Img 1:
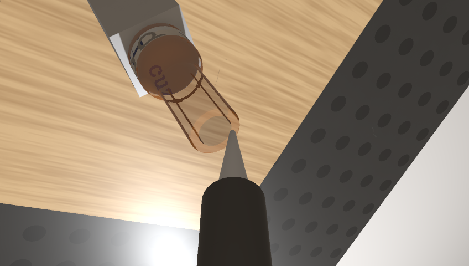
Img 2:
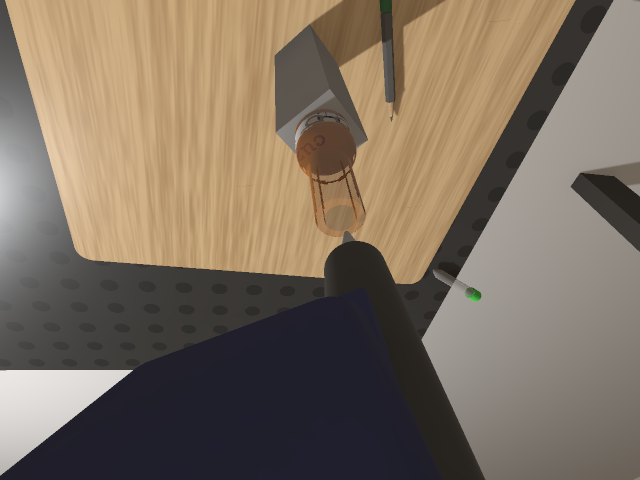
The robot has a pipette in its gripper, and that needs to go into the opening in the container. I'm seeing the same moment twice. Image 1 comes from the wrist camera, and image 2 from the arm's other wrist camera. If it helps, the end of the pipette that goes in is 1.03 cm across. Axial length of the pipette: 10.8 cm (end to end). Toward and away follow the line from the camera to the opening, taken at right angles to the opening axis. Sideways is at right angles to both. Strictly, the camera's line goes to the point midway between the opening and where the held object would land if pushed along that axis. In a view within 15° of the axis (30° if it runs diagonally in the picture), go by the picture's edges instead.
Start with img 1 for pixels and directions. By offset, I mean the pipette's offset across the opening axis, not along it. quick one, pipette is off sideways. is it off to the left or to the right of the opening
to the right
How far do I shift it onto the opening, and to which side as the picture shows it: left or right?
4 mm to the left
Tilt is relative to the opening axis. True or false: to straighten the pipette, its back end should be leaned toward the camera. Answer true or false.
false
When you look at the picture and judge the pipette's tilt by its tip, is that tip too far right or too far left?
The tip is too far right.
